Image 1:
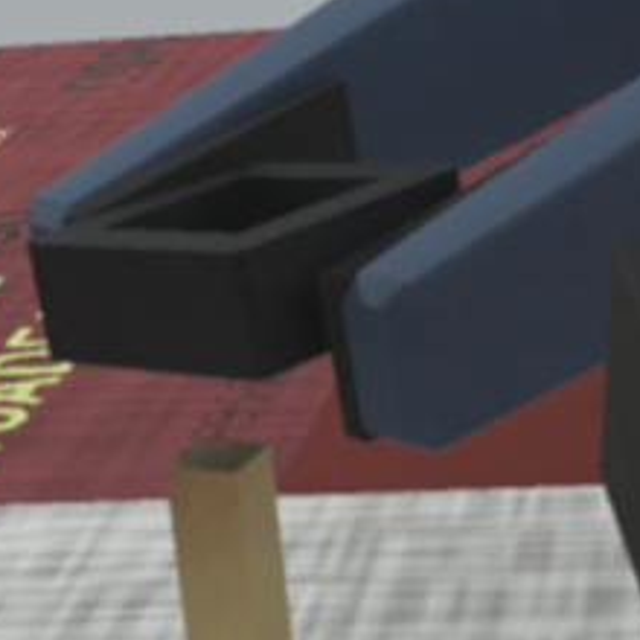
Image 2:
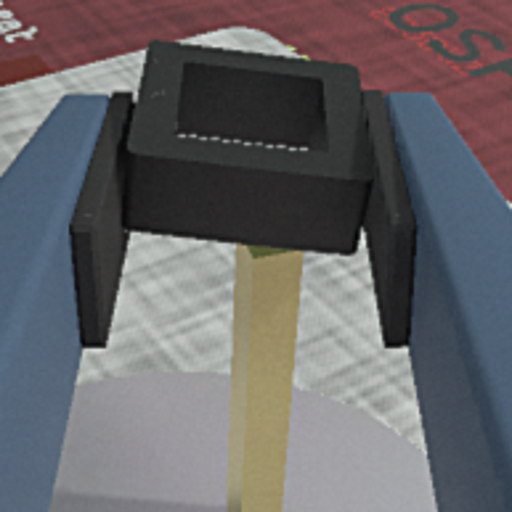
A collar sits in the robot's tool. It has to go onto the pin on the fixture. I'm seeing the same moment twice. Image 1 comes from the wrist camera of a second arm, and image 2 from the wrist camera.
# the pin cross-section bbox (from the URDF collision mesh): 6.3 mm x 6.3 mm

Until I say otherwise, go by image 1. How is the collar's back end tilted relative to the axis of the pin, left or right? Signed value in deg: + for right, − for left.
-4
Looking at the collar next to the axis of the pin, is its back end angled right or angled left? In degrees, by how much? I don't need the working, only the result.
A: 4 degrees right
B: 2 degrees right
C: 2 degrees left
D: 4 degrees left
D
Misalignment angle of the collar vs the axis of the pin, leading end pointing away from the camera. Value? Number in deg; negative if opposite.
-3
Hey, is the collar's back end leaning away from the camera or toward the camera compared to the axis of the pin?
away
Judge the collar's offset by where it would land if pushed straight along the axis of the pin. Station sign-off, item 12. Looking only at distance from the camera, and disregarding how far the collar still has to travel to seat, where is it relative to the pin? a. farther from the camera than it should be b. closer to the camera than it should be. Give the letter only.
b
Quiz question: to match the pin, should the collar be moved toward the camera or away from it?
Away from it
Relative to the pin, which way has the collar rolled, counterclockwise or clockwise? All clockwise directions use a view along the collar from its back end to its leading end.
clockwise
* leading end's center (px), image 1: (263, 324)
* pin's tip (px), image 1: (217, 455)
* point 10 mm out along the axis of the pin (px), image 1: (203, 334)
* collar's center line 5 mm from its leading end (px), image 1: (251, 262)
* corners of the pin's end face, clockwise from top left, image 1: (164, 467), (200, 439), (270, 443), (236, 472)
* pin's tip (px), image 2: (269, 238)
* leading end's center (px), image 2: (241, 179)
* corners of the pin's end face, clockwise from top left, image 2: (236, 227), (285, 219), (303, 249), (253, 258)
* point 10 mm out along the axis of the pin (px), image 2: (273, 169)
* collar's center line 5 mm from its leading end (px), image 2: (247, 141)
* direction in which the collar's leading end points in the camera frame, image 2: [-0.15, 0.89, 0.44]
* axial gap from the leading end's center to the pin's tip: 10.5 mm
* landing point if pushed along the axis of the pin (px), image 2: (238, 253)
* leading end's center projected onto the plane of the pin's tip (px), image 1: (277, 451)
